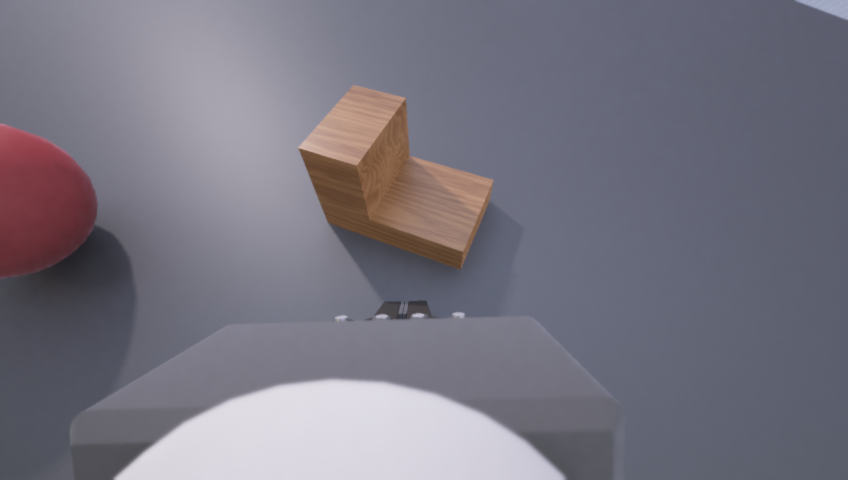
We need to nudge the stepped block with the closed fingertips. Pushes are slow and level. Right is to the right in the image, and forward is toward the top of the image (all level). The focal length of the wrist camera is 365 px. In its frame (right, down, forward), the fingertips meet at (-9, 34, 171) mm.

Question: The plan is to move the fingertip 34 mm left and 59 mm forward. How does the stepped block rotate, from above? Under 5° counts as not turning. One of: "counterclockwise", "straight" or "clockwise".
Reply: clockwise
